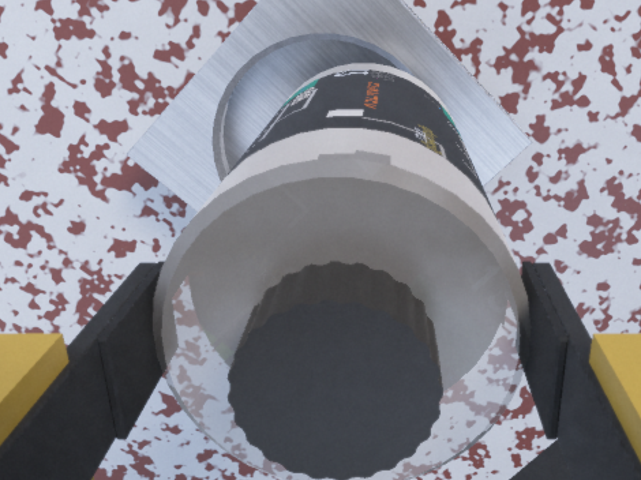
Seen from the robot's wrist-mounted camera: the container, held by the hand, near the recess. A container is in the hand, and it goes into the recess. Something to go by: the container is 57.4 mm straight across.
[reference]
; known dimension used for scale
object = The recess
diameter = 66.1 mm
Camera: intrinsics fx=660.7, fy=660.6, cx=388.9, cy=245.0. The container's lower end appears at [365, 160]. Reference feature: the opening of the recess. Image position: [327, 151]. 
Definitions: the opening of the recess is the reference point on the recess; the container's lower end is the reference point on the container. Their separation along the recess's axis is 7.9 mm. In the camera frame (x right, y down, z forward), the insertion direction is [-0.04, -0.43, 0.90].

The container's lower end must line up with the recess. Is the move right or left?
left

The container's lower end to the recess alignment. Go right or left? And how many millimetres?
11.7 mm left

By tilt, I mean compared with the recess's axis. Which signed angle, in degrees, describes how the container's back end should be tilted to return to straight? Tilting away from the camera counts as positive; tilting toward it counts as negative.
+3°

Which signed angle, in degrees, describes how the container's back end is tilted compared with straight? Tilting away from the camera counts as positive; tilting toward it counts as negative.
-3°

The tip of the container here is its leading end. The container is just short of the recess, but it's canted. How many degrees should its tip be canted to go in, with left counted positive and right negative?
+2°

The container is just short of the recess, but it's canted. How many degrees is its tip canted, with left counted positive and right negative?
-2°
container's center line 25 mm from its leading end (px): [362, 185]
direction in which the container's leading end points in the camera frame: [0.00, -0.38, 0.92]
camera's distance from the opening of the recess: 20.7 cm
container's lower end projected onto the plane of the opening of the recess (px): [365, 152]
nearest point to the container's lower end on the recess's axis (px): [325, 159]
